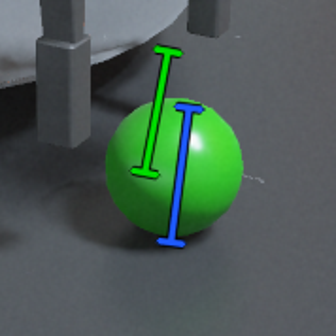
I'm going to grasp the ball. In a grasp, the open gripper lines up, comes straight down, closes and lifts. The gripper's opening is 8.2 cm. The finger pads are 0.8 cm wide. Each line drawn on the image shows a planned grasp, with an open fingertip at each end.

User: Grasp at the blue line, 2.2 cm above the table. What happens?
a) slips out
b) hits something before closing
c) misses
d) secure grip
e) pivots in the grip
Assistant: d
